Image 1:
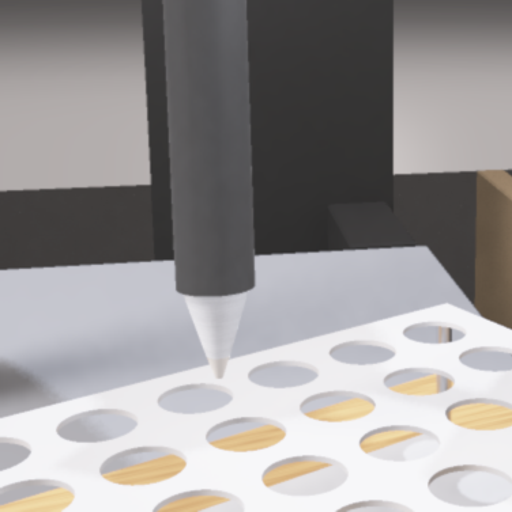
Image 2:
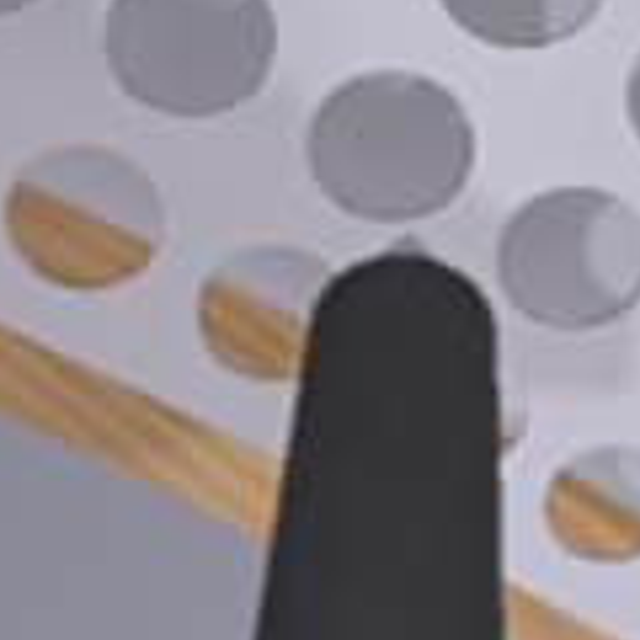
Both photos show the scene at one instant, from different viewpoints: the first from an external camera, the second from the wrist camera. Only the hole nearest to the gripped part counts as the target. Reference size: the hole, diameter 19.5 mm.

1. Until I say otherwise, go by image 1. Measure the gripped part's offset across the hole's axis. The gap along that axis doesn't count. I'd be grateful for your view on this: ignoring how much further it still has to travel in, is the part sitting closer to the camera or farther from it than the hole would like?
farther
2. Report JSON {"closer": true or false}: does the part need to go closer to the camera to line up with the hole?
{"closer": true}
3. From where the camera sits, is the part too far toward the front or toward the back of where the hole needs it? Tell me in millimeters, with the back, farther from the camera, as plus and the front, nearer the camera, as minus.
+1 mm
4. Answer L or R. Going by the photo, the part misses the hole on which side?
L
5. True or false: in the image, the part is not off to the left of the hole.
False
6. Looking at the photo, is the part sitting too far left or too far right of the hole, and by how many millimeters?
Too far left, 6 mm
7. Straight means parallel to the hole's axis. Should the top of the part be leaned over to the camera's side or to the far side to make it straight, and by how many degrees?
To the camera's side, 4 degrees.
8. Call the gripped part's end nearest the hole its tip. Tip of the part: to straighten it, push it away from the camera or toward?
Away
